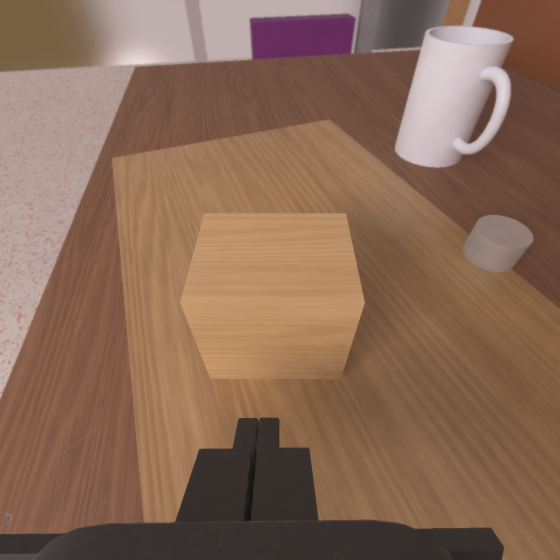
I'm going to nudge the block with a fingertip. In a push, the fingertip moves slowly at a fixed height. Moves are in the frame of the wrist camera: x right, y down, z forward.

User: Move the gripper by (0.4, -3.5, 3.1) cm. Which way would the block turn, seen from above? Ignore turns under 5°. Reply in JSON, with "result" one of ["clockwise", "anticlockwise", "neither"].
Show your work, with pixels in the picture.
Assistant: The push goes from (258, 427) to (270, 336).
In the picture, it goes mostly up.
The center of mass is at (275, 299). Projected to the push's height, it's at (275, 311).
The push's line passes through the center of mass.
Pushing up, through the center of mass, slides it with almost no turn.
Answer: {"result": "neither"}
